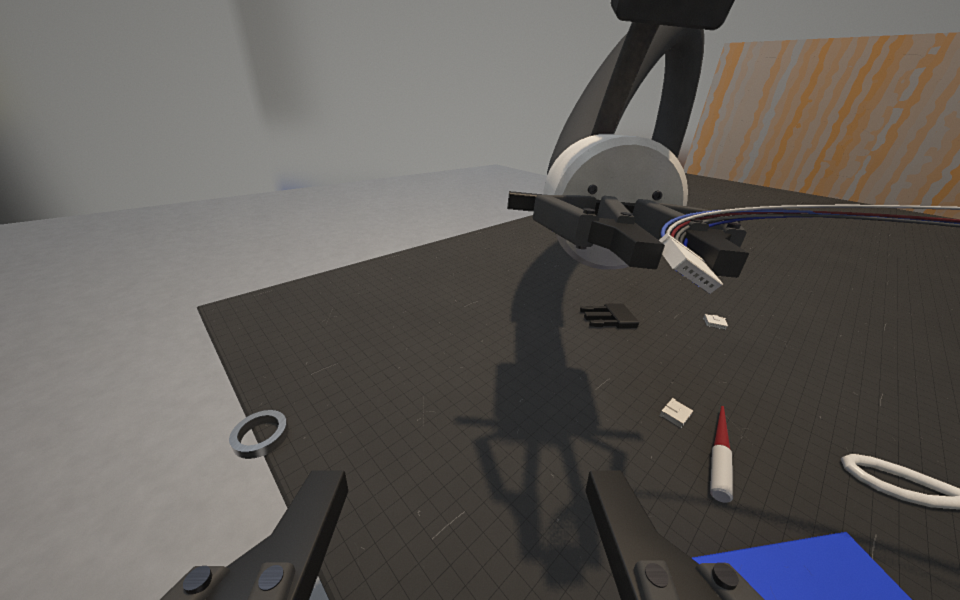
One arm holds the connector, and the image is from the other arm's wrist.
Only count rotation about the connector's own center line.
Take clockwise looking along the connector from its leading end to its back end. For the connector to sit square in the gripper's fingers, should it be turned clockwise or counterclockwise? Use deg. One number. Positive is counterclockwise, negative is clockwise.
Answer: 28
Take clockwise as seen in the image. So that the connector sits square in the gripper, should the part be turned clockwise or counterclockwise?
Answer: Counterclockwise
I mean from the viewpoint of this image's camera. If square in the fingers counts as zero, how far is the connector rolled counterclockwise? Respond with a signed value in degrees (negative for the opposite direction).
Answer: -28
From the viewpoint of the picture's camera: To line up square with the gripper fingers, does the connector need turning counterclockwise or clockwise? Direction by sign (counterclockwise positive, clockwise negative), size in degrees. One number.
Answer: 28
